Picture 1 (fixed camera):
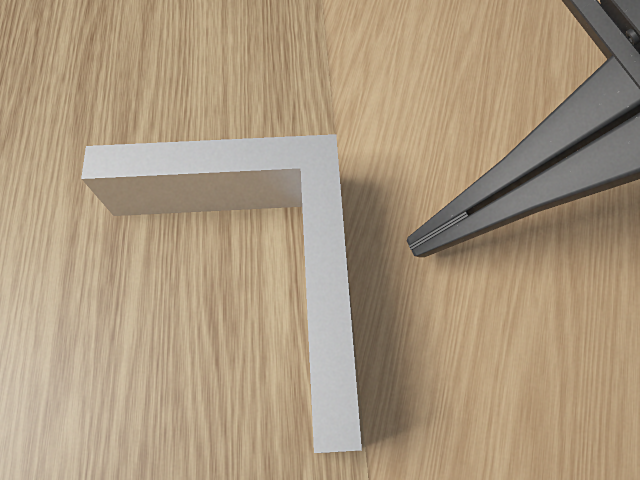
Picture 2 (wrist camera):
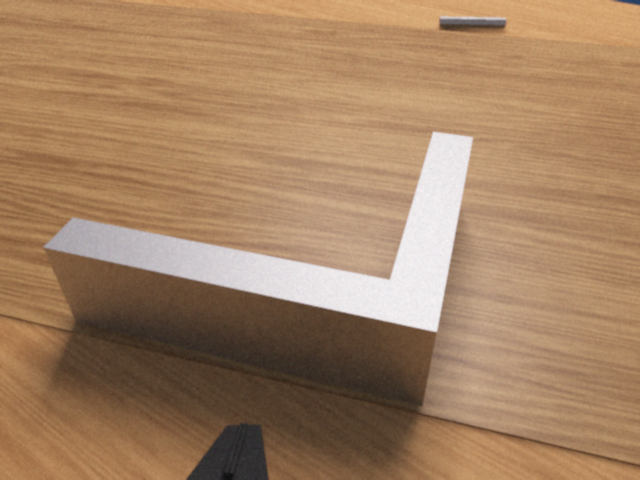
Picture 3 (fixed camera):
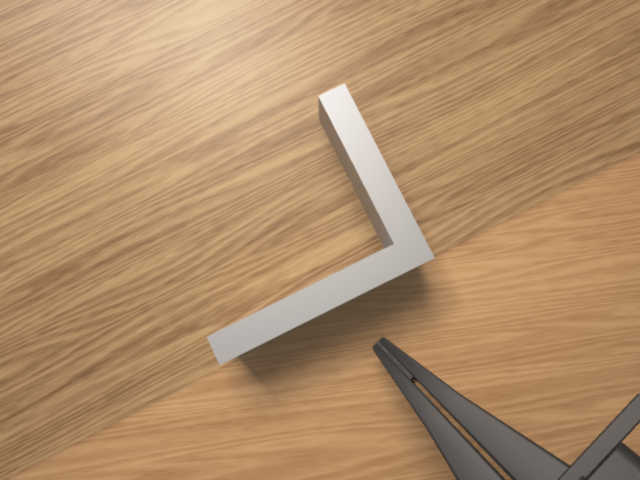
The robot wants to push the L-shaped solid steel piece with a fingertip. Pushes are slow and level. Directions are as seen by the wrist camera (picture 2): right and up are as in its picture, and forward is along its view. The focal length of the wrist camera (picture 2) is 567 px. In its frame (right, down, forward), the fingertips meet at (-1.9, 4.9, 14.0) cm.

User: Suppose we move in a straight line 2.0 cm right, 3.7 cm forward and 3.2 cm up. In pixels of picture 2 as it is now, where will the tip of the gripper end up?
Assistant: (325, 294)

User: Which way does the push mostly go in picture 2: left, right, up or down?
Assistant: up

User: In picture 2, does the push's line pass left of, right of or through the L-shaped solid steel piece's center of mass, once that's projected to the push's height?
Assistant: Through it

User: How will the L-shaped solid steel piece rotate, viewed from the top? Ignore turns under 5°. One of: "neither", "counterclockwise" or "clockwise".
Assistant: neither

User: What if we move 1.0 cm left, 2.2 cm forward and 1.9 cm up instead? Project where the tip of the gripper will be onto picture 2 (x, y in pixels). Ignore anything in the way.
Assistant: (218, 344)

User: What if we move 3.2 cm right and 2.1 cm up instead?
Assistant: (376, 351)

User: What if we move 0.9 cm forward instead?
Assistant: (249, 426)
